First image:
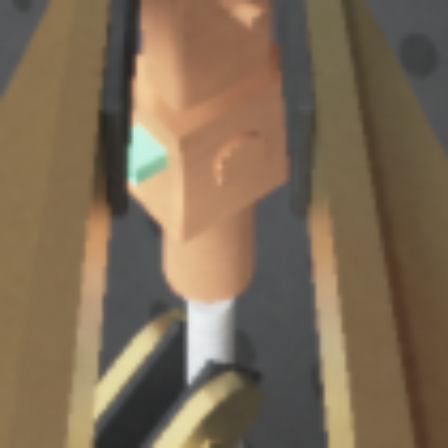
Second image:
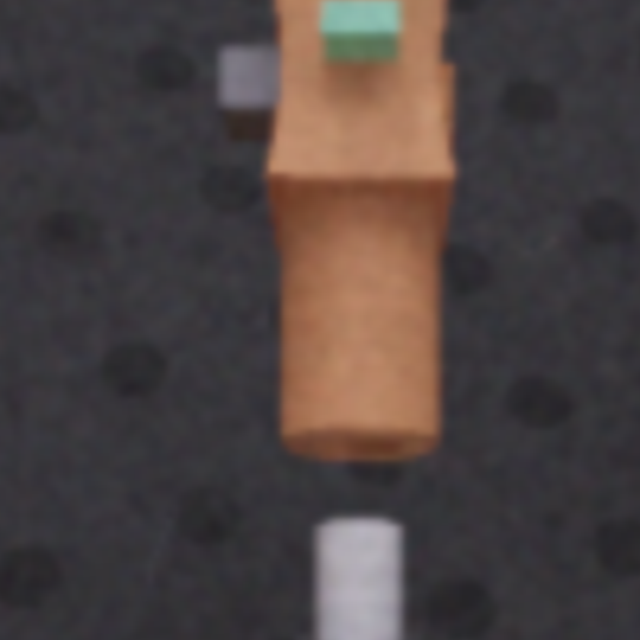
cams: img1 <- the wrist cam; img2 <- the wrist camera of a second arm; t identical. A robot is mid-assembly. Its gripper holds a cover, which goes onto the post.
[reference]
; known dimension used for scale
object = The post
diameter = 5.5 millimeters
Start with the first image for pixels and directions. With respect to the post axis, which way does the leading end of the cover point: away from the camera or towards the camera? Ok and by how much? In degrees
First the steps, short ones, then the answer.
If it were straight, the cover would be seen about 37° from end-on
It's seen about 37° from end-on
Its back end leans 37 - 37 = 0°
Final answer: 0°
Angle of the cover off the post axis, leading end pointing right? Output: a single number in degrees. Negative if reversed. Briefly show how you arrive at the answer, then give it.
Leading end at (209, 266)
30 mm back along its center line: (207, 81)
If it were straight, that would be at (207, 81)
The difference has a component of 0.2 px left
At about 9.62 px/mm, that's 0.2 / 9.62 = 0.0 mm
Its back end leans asin(0.0 / 30) = 0° that way
Final answer: 0
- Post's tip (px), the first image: (209, 295)
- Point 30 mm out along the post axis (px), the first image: (208, 118)
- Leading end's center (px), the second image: (359, 446)
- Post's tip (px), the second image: (358, 528)
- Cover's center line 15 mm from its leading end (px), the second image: (360, 228)
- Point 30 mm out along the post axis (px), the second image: (360, 93)
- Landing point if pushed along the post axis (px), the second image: (359, 527)
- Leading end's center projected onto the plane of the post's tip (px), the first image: (209, 295)
